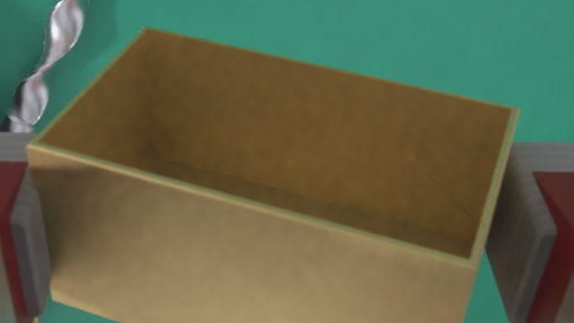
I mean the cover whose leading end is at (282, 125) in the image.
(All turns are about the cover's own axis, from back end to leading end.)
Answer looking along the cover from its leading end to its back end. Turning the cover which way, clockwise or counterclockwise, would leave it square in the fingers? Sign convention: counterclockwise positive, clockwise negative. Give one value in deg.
+22
